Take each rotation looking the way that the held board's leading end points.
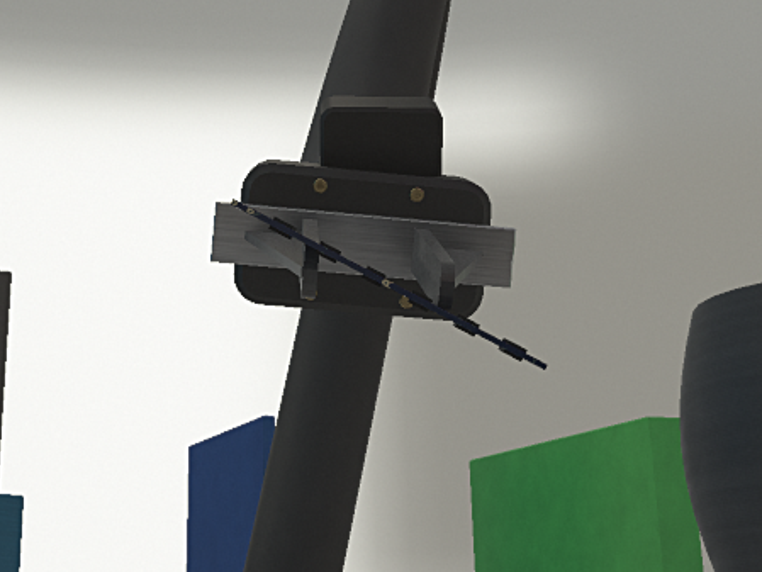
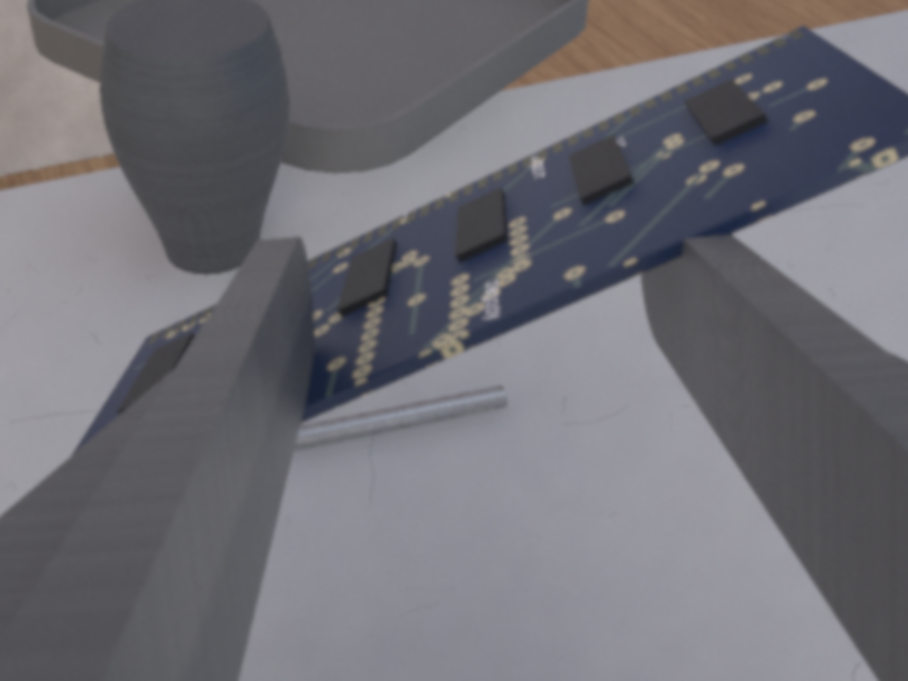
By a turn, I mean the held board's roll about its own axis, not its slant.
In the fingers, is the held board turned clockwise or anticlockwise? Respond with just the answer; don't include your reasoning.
anticlockwise
